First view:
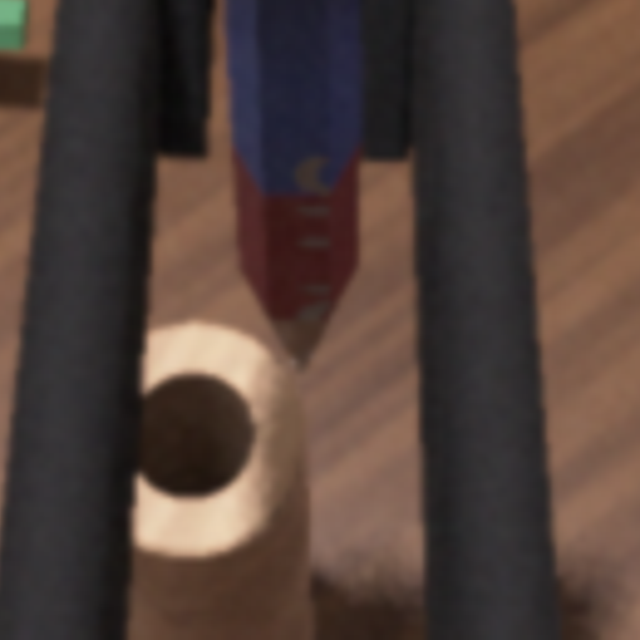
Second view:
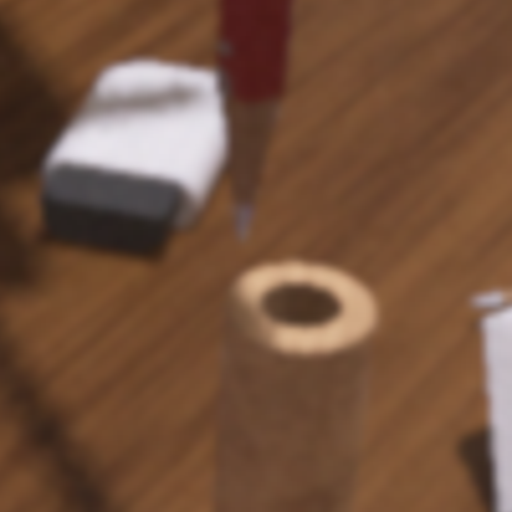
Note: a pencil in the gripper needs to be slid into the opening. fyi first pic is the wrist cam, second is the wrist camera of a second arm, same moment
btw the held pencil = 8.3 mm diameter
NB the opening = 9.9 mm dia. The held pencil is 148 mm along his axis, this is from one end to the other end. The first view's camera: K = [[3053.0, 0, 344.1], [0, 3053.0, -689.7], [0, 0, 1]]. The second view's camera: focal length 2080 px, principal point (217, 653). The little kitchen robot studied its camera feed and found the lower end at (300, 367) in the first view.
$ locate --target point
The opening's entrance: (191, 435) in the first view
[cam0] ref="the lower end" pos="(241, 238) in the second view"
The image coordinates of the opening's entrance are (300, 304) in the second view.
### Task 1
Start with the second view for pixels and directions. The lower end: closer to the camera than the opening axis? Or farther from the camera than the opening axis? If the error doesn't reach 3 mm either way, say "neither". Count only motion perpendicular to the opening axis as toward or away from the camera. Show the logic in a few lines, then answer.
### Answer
The second view: lower end at (241, 238), opening at (300, 304)
The first view: lower end at (300, 367), opening at (191, 435)
Let g be the gap along the axis, d the offset away from the second view's camera, and s the offset to the right in the second view
s ≈ -7.2 mm
In the second view it looks 6.7 mm out along the axis: 0.84 g + 0.55 d + 0.01 s = 6.7
In the first view it looks 3.6 mm out along the axis: 0.34 g - 0.79 d + 0.52 s = 3.6
Solving: g = 11.0 mm, d = -4.5 mm
Answer: closer
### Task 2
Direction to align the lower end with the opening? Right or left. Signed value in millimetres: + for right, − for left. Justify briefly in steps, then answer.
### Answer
Lower end at (241, 238), opening at (300, 304)
Gap along the axis ≈ 11.1 mm
Pushed straight in, it lands at (236, 322)
Its miss has a component of 62.8 px left
Scale that way ≈ 8.69 px/mm
Offset = 62.8 / 8.69 = 7.2 mm
Answer: 7.2
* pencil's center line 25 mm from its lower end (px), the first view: (297, 229)
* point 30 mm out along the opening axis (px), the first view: (175, 279)
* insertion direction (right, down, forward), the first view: [0.00, 0.64, 0.77]
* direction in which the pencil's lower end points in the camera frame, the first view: [0.00, 0.64, 0.77]
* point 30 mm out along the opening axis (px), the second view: (321, 65)
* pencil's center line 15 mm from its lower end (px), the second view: (249, 115)
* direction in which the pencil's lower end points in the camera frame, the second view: [-0.05, 0.73, 0.68]
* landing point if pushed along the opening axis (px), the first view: (302, 422)
